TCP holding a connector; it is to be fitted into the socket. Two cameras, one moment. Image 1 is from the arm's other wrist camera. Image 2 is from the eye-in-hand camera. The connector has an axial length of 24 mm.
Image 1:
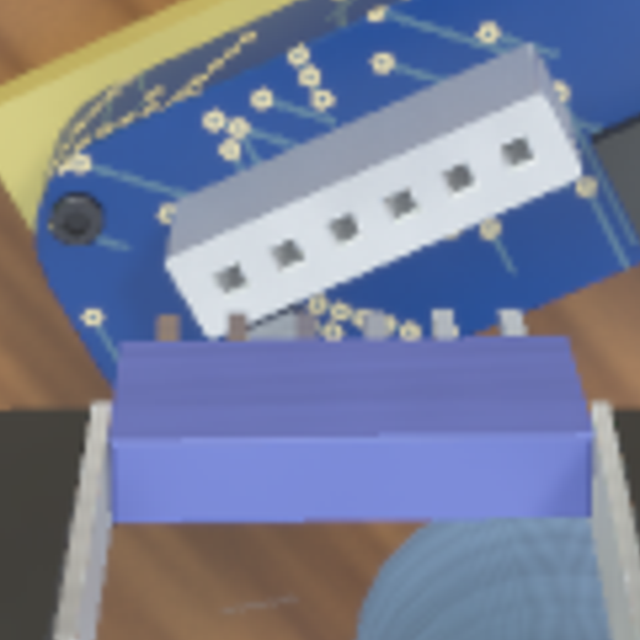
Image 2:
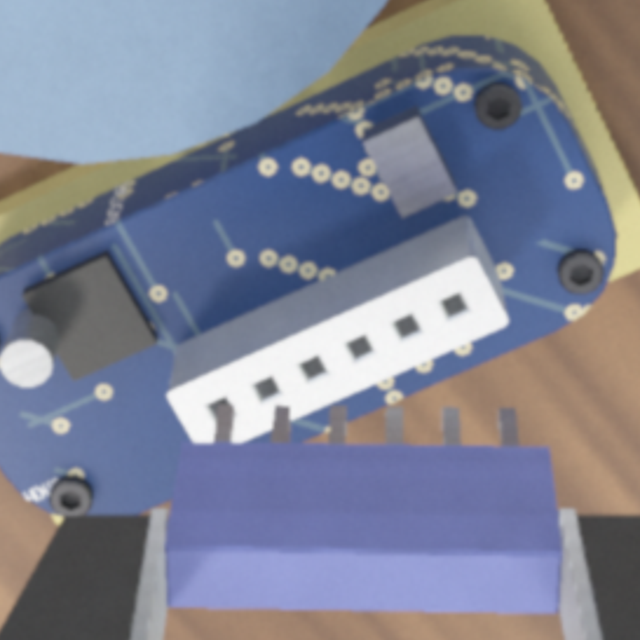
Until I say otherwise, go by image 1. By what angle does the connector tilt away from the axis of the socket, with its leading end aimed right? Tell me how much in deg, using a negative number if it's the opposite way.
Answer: -2
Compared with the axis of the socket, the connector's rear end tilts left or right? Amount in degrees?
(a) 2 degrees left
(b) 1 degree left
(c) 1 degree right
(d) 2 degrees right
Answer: d
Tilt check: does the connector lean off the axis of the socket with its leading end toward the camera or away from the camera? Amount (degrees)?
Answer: Away, 5 degrees
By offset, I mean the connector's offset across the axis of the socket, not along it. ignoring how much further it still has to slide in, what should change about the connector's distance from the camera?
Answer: make it closer
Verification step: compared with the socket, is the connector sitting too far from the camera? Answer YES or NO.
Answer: YES
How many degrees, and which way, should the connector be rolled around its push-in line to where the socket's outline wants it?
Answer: 26° counterclockwise.
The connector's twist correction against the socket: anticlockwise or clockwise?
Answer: The twist correction is anticlockwise.
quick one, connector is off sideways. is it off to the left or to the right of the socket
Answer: to the left
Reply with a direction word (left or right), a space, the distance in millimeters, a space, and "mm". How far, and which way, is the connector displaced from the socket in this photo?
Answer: left 3 mm
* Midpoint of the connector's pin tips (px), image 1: [339, 321]
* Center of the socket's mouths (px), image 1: [372, 218]
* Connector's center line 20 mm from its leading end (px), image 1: [350, 451]
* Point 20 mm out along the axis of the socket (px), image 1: [378, 347]
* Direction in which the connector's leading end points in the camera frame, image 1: [-0.03, -0.26, 0.97]
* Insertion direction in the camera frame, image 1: [0.00, -0.34, 0.94]
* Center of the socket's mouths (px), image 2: [336, 358]
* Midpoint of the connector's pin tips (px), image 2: [366, 413]
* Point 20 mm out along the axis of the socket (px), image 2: [336, 464]
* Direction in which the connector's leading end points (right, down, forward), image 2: [0.03, -0.41, 0.91]
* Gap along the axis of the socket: 14 mm
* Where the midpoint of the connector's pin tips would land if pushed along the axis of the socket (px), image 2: [364, 344]
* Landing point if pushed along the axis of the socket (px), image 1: [338, 235]
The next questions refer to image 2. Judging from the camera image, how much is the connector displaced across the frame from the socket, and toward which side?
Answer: 3 mm toward the right
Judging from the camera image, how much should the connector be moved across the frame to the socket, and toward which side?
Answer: 3 mm toward the left
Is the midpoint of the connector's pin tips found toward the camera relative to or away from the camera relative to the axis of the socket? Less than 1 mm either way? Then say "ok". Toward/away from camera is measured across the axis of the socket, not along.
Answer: Toward
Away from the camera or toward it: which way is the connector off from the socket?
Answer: toward
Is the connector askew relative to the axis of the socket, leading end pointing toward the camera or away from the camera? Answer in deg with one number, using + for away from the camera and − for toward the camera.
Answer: -5
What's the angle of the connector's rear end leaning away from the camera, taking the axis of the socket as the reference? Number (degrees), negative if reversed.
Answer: +5
